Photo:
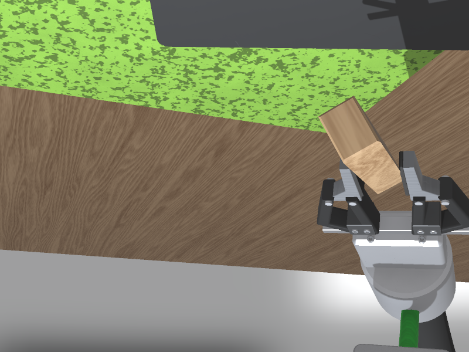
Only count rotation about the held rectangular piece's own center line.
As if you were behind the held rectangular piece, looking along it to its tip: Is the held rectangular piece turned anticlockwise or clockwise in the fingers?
clockwise
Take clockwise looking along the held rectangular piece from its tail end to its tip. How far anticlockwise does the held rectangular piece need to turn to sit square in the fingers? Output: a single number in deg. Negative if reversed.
28
